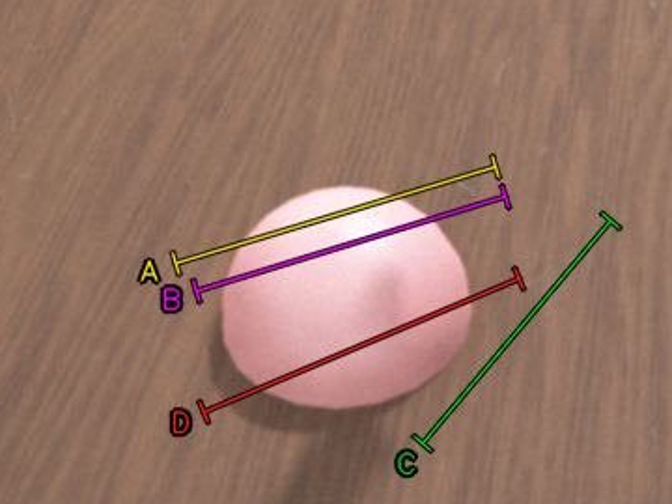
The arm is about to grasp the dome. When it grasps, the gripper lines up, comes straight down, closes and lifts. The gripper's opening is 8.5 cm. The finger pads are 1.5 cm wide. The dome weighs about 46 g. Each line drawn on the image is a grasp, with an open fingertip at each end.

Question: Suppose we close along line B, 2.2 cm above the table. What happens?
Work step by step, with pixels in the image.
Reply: Open fingertips: [196, 291] and [505, 196]
Way in: clear.
The fingers overlap it by 1.2 cm from their tips.
They meet a corner or a slope.
That's too steep for friction to hold.
Answer: It slips out of the fingers as they lift.
